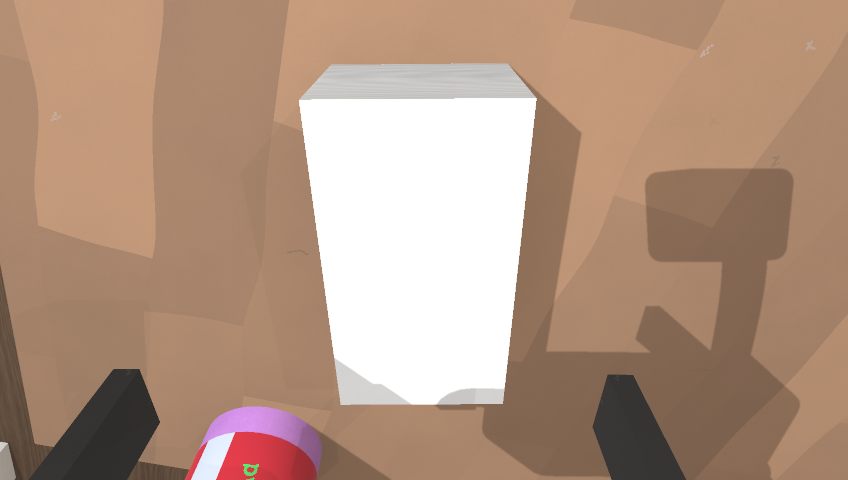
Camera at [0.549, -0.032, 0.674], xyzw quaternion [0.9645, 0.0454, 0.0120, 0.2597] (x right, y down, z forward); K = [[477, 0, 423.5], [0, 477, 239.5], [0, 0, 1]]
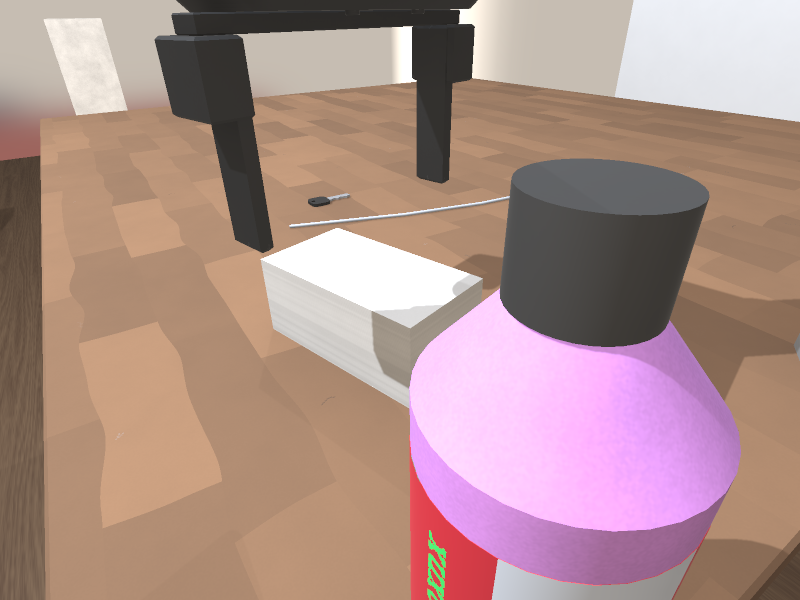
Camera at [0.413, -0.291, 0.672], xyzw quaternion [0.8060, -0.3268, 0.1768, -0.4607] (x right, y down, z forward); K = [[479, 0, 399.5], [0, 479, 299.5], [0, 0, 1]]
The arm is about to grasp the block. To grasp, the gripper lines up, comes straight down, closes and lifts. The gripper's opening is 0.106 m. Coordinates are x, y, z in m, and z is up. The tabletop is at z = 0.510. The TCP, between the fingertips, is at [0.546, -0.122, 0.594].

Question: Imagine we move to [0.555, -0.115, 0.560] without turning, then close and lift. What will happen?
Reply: The fingers miss it, and close on air.

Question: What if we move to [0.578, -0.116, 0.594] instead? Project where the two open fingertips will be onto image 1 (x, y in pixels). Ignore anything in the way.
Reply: [286, 383] and [735, 388]

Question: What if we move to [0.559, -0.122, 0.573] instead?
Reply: [236, 336] and [618, 341]

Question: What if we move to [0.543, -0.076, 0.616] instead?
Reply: [1, 290] and [704, 299]

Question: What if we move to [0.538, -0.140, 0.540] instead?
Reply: [216, 307] and [514, 310]

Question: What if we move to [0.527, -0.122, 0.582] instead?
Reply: [102, 349] and [512, 354]
